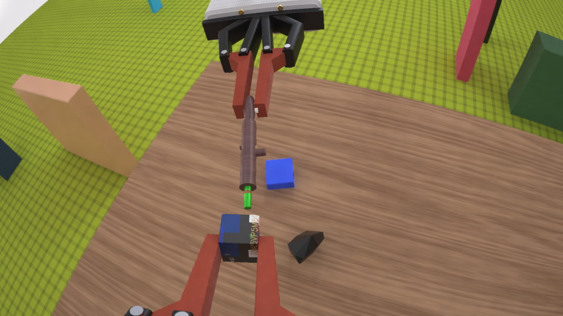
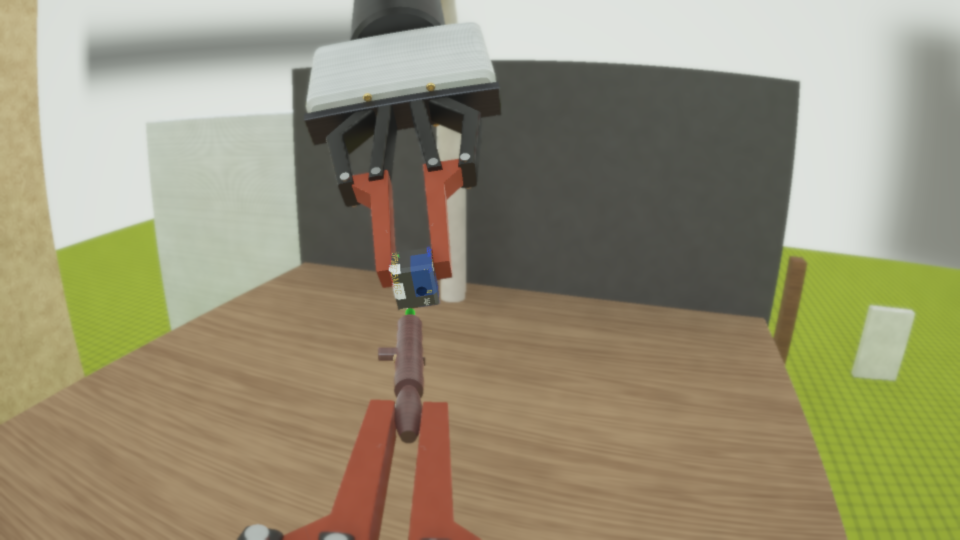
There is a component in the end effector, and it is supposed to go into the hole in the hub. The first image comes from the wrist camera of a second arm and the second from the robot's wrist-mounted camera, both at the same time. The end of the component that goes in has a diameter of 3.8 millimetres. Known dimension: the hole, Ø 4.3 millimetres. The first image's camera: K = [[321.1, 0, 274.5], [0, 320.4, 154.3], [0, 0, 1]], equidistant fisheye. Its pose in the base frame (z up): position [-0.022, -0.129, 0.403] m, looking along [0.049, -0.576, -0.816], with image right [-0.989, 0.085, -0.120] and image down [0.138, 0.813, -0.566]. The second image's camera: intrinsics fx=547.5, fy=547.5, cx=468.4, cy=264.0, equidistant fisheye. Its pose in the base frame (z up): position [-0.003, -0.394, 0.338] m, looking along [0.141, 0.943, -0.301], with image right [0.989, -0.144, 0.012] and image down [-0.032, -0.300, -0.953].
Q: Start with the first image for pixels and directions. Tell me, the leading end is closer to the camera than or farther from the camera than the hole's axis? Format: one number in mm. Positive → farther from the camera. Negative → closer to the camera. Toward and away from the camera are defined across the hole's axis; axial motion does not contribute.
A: +1.3
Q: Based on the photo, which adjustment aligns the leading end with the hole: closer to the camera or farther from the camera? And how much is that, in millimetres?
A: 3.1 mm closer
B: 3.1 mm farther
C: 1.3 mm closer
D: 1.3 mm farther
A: C
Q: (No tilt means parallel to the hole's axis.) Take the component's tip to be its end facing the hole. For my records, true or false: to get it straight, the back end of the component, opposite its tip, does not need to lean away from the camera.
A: False
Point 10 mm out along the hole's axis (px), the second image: (421, 304)
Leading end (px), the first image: (247, 208)
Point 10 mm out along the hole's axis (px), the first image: (237, 208)
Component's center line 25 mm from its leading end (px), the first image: (248, 167)
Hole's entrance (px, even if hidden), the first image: (236, 225)
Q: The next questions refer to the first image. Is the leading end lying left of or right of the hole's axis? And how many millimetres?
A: 4.9 mm right
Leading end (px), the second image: (410, 312)
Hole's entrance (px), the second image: (421, 291)
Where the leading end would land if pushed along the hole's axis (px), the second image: (410, 296)
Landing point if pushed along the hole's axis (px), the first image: (246, 227)
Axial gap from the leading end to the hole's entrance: 11.5 mm
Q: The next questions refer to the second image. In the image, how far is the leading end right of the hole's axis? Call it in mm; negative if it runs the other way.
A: -4.4
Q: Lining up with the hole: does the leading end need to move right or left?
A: Right
